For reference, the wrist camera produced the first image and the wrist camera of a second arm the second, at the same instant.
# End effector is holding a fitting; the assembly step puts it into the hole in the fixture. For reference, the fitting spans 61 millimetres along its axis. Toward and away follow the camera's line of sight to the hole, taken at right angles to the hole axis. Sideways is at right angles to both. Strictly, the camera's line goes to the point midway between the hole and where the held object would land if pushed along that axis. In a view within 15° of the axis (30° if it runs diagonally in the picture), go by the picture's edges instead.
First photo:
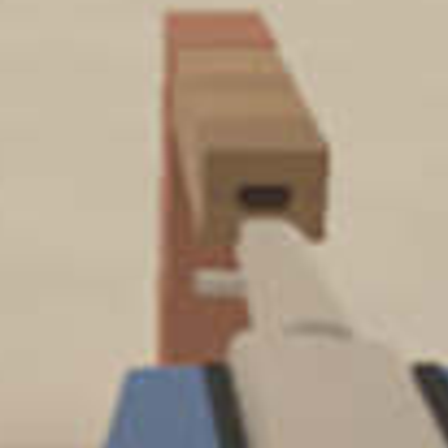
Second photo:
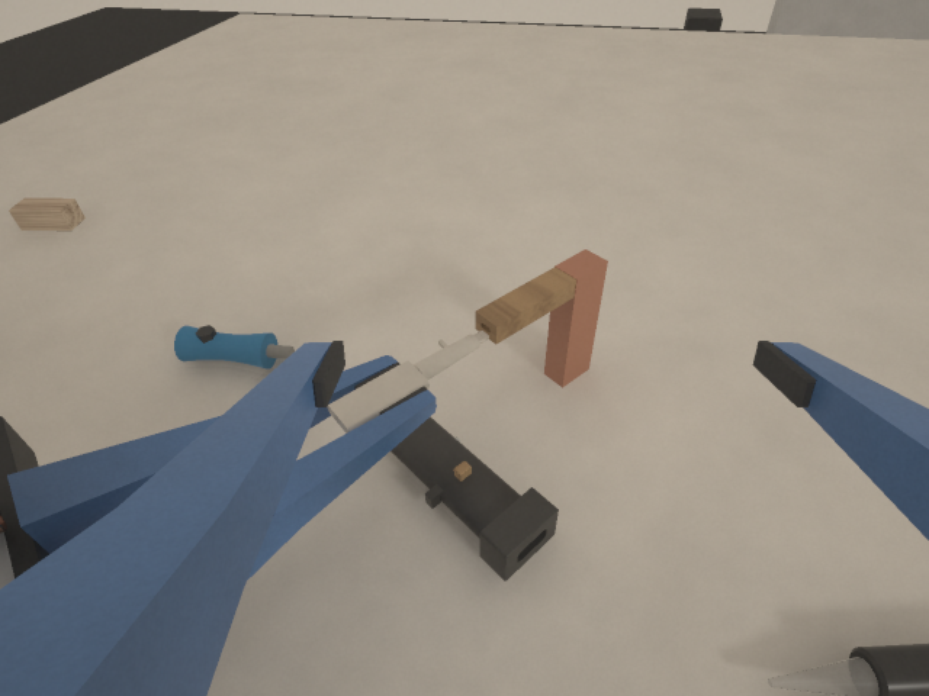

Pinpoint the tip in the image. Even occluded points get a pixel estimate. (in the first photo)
(264, 229)
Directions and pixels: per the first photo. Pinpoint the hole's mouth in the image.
(265, 197)
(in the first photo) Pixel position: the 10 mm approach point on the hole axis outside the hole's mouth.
(278, 234)
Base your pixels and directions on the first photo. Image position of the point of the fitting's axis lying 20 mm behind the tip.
(294, 310)
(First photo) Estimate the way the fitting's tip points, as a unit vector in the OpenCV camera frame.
[-0.01, -0.41, 0.91]
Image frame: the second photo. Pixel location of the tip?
(485, 334)
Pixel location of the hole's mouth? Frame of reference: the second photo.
(485, 327)
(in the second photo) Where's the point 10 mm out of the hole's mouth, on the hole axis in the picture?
(464, 340)
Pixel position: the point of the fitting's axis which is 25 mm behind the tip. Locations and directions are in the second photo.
(430, 366)
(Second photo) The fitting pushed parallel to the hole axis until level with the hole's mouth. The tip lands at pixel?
(485, 334)
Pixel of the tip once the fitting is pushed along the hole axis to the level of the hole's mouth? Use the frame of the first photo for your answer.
(264, 229)
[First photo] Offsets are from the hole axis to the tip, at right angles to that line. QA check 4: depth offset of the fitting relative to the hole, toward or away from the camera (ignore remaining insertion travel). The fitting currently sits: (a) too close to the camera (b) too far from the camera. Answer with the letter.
b
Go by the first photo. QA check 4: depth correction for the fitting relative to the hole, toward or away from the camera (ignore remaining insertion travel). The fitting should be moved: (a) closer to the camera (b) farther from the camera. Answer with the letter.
a
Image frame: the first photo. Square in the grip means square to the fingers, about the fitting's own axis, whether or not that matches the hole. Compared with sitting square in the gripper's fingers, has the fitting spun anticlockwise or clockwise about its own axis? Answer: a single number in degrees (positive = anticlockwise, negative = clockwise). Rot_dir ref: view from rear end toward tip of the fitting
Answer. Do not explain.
-6
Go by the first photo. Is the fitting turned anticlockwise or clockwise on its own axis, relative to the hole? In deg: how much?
6° clockwise
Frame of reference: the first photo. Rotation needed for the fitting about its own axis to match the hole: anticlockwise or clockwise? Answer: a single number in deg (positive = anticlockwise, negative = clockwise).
6
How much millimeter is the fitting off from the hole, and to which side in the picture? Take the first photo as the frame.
1.0 mm to the left
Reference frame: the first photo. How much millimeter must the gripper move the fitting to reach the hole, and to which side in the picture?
1.0 mm to the right
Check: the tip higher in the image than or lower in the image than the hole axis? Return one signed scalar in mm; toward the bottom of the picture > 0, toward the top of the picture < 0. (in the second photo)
2.0
